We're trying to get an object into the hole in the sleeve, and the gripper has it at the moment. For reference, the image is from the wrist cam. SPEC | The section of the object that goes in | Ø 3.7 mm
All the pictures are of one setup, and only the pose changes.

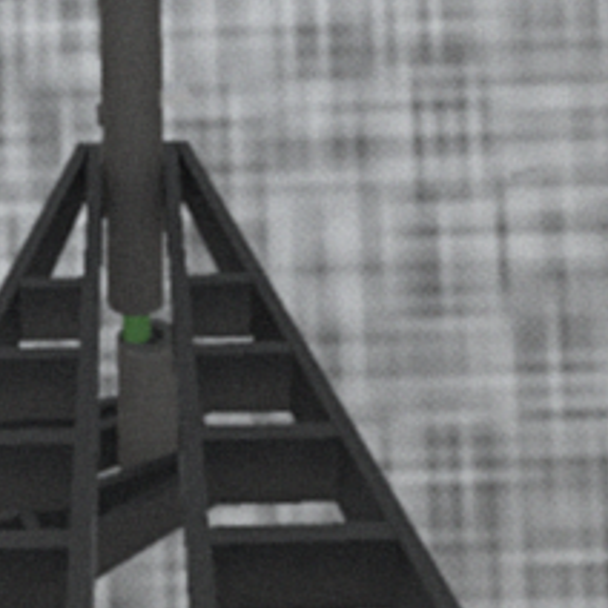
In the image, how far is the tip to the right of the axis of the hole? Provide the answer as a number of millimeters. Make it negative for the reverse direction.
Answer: -1.5

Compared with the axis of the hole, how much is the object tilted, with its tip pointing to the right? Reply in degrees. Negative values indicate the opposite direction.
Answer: 0

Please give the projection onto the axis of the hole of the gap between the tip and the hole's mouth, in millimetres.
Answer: 0.1

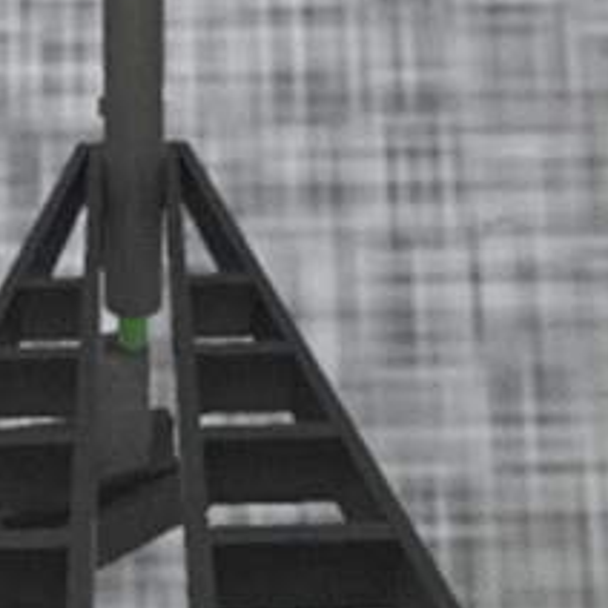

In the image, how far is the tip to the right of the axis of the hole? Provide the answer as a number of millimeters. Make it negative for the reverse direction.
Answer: 1.9

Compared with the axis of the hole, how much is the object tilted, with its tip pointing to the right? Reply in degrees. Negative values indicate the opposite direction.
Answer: 0

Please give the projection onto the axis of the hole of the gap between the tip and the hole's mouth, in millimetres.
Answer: 2.5

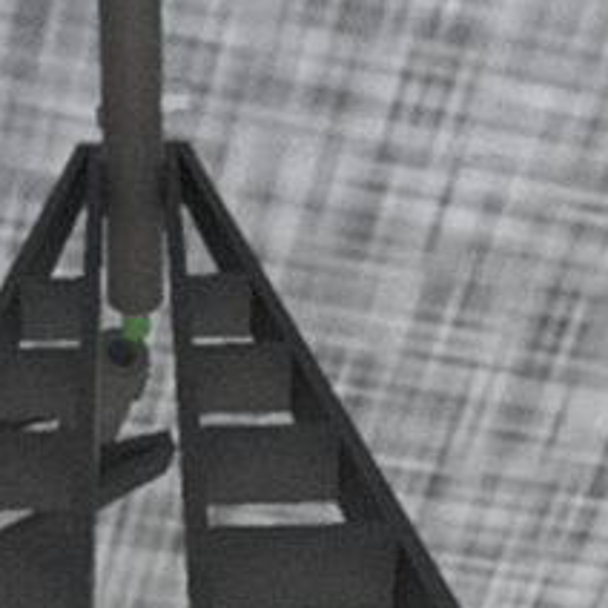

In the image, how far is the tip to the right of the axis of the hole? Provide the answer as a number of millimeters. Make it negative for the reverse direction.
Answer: 0.7

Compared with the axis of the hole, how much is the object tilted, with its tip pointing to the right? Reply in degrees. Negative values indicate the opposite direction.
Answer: 20

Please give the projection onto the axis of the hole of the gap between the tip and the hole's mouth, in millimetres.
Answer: 3.2

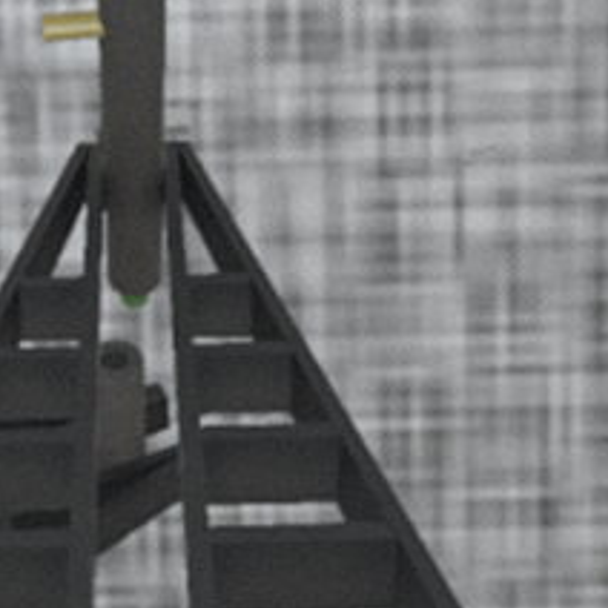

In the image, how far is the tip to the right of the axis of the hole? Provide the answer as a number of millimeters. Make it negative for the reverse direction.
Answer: 2.9

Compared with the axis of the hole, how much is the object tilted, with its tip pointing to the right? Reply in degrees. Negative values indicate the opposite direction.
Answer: 0

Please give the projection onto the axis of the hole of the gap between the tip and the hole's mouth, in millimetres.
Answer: 10.1

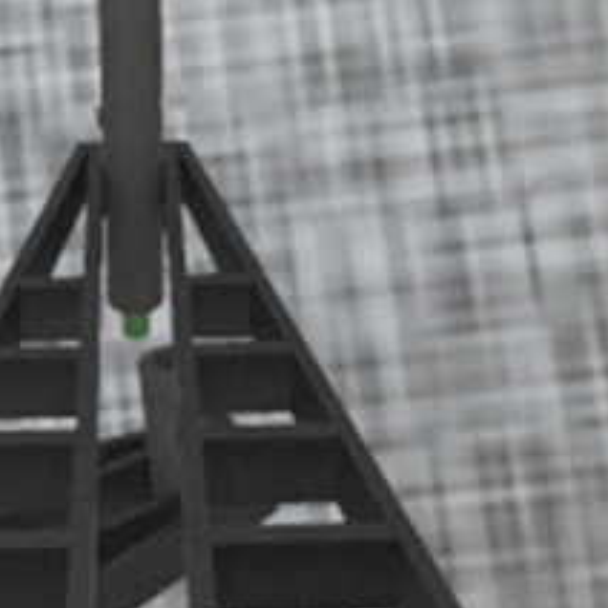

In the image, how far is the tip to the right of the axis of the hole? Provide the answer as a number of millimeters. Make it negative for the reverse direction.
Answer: -3.6

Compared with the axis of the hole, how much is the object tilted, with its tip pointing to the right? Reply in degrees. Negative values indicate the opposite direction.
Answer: -5

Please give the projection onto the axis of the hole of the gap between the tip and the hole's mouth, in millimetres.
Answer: 4.6

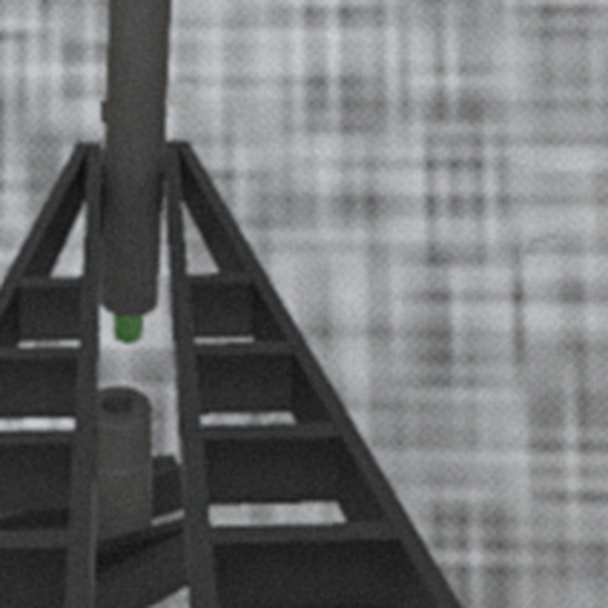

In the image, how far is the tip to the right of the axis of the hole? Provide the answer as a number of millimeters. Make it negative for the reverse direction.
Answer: 1.4

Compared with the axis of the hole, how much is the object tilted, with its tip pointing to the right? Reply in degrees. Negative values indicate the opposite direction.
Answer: -3

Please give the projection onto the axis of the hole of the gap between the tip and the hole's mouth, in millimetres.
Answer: 4.2

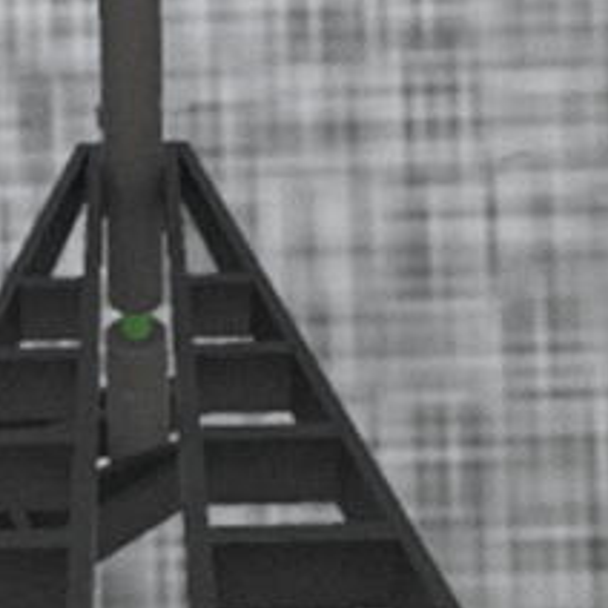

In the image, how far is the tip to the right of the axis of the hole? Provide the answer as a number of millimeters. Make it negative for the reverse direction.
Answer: 0.0

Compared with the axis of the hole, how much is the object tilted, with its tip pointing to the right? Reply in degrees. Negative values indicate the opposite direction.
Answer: 0

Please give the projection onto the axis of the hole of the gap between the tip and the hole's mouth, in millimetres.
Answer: 0.2

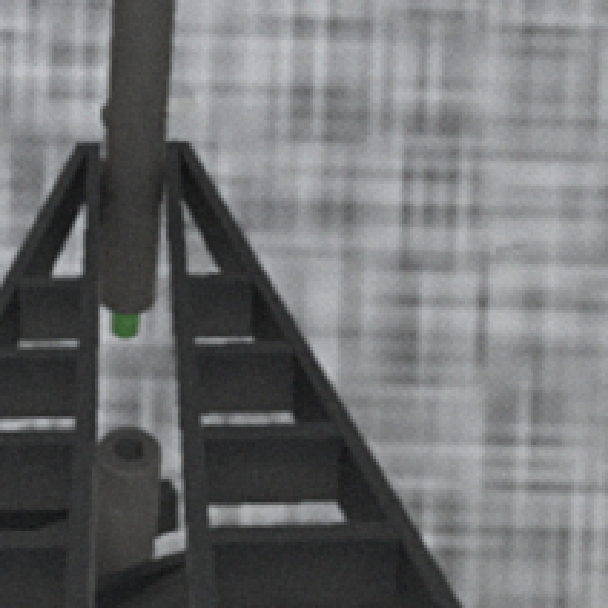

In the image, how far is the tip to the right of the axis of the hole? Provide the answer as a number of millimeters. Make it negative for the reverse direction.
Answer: -1.5

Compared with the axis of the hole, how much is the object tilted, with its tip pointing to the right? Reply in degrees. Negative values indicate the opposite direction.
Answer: 0

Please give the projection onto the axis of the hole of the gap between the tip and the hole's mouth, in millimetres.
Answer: 10.8
